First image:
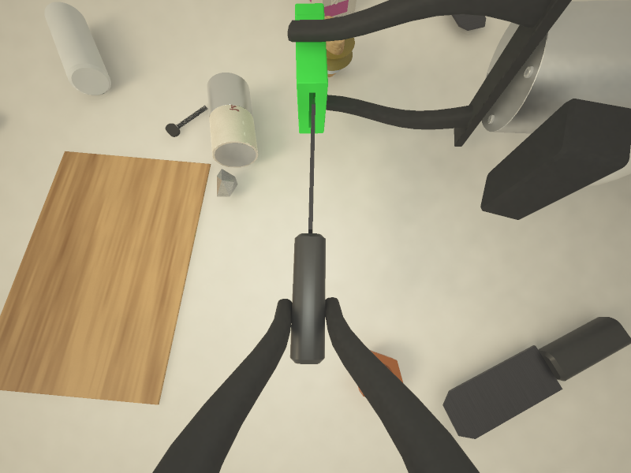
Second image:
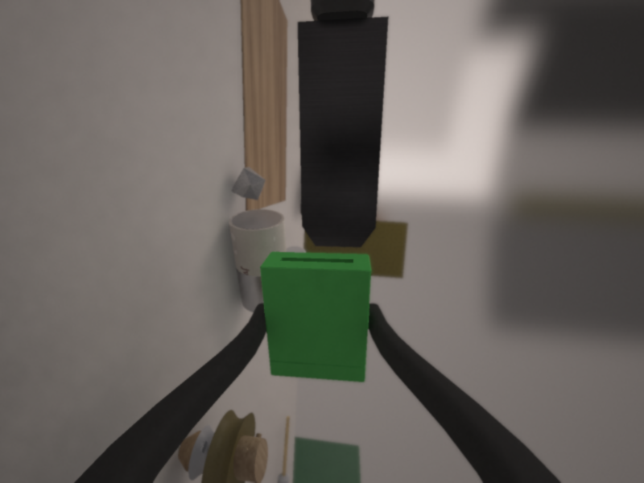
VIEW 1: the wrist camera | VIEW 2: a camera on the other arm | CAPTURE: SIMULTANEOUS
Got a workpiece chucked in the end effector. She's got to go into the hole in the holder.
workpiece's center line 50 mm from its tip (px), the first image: (311, 193)
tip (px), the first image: (313, 110)
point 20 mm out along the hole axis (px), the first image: (312, 141)
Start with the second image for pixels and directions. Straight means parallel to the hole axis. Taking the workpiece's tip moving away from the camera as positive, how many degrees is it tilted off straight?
-3.0°
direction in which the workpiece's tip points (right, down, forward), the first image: [0.02, -0.97, 0.24]
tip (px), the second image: (338, 246)
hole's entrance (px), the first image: (311, 111)
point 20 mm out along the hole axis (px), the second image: (315, 211)
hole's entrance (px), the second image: (316, 260)
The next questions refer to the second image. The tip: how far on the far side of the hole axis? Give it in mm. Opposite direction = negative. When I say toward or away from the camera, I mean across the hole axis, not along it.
-1
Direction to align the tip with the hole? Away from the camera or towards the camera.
away
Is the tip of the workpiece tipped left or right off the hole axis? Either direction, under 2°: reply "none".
none
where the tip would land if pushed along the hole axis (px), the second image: (337, 261)
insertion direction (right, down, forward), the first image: [-0.03, -0.97, 0.23]
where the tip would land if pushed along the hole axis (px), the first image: (313, 100)
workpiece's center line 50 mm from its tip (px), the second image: (340, 103)
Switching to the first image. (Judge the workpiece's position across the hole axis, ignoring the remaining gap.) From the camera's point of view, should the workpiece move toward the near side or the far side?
Toward the far side.
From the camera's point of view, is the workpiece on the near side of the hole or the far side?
The near side.
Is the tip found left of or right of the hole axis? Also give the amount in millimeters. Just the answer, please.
right, 1 mm
